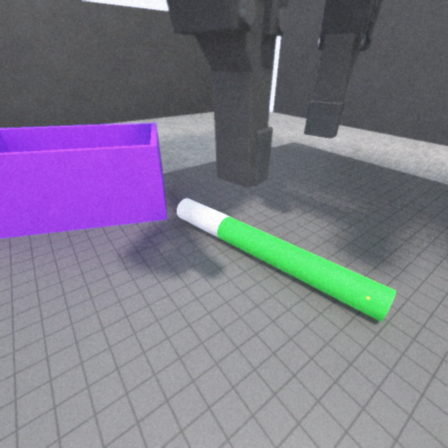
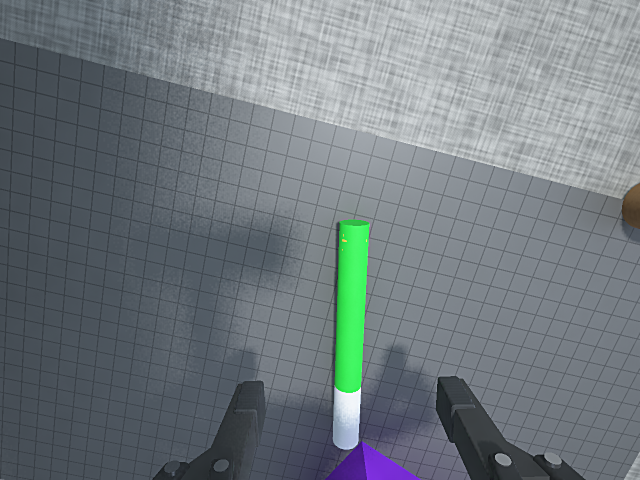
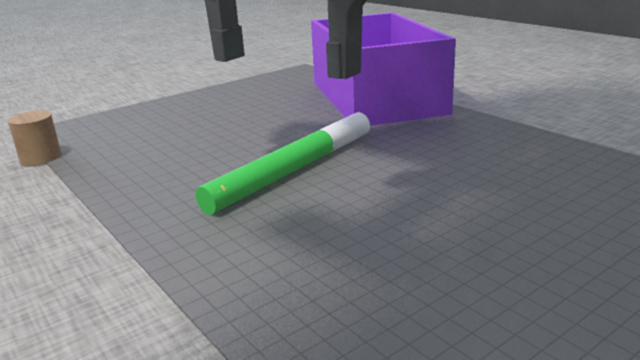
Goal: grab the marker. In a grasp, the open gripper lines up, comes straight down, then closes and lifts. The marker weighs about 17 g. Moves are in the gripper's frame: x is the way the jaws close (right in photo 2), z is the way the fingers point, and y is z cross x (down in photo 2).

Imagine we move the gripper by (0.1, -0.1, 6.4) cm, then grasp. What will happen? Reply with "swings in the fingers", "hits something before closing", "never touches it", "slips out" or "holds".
holds

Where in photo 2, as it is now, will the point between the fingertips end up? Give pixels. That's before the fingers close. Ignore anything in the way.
(344, 323)

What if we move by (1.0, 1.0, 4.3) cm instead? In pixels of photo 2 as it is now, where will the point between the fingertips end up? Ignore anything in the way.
(362, 359)

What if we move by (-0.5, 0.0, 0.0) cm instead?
(338, 395)
